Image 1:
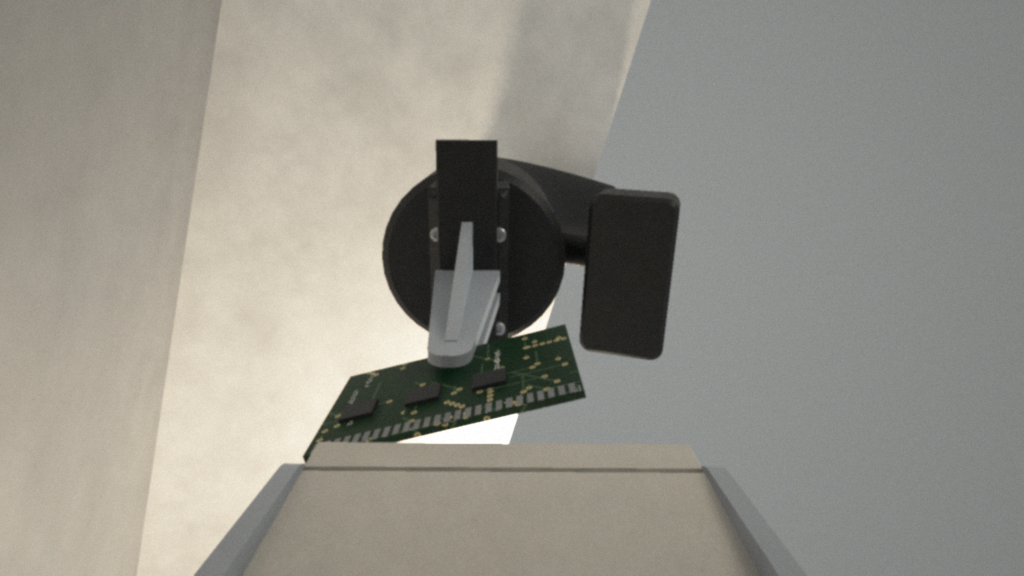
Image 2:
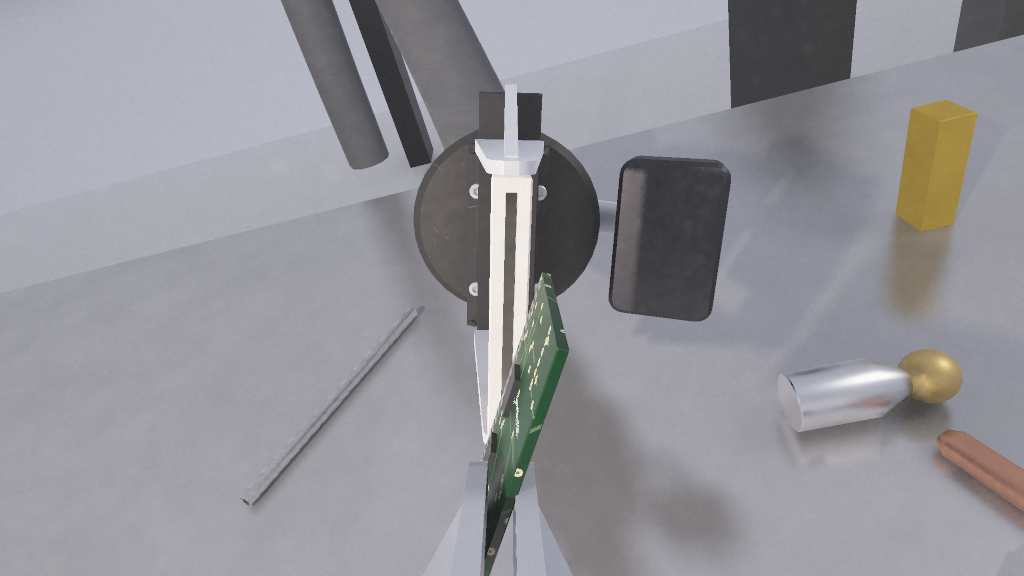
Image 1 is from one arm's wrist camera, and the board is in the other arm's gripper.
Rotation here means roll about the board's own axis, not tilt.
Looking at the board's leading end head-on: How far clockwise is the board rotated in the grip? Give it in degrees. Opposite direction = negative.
-15.1
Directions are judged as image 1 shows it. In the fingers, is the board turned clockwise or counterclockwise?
counterclockwise
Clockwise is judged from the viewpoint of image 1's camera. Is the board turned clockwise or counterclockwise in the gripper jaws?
counterclockwise
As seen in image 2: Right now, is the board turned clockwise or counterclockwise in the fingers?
clockwise
